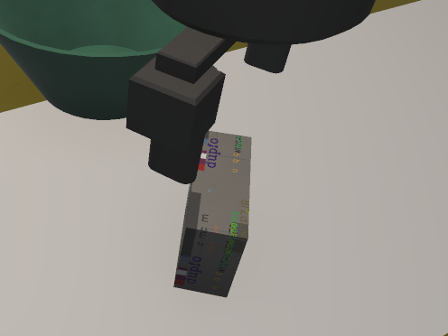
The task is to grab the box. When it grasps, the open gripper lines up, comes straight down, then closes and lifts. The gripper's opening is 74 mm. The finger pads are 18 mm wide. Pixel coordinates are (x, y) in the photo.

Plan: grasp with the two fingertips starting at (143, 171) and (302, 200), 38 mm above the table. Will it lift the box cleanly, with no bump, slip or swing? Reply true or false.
true
